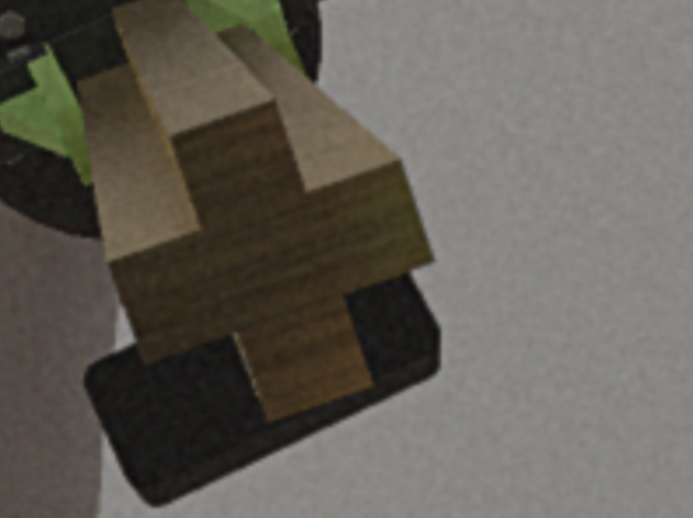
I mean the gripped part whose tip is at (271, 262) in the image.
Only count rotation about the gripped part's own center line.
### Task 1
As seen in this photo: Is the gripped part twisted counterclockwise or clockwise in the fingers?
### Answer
Clockwise
